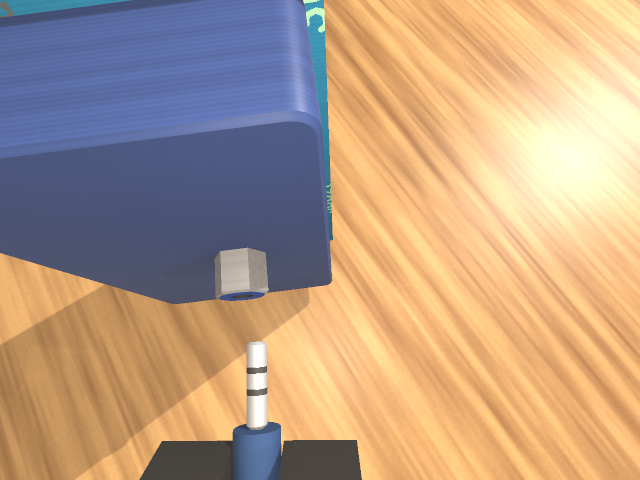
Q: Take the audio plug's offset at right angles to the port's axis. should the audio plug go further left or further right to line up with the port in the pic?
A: further left

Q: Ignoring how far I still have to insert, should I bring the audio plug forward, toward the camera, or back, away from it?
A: I should bring it back.

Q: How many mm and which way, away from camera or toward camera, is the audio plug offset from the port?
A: 2.9 mm toward the camera.

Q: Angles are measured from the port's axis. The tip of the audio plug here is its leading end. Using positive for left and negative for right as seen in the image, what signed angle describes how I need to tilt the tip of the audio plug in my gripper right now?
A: 3°

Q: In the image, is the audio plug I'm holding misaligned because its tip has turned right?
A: Yes

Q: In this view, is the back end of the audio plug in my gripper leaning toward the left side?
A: Yes

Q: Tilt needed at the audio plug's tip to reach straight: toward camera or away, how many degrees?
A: Away, 5°

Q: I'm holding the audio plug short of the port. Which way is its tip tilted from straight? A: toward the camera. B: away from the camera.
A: A
